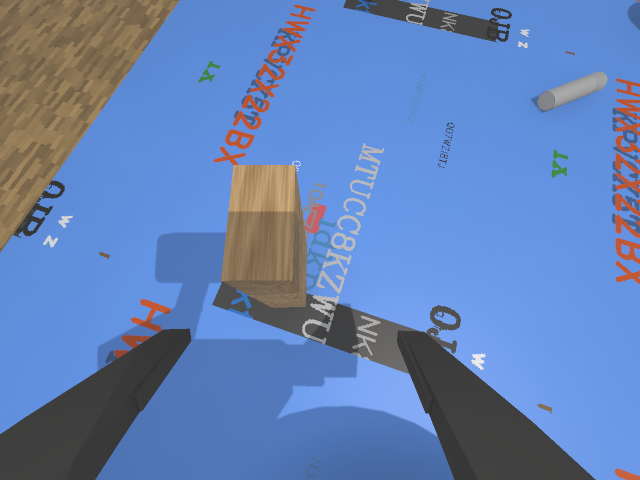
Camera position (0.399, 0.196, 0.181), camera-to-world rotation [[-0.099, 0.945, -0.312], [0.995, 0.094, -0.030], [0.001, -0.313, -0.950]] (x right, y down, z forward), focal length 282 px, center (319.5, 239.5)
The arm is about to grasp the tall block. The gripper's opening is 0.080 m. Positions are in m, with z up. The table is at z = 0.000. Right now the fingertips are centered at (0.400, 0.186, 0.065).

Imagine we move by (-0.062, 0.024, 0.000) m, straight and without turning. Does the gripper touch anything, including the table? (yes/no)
yes

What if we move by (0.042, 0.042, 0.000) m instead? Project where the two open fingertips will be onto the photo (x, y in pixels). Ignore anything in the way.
(283, 476) and (520, 478)

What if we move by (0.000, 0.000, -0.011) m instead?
(201, 334) and (390, 336)

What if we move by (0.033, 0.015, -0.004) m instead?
(212, 435) and (433, 437)

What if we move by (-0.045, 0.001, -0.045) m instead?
(243, 253) and (379, 254)
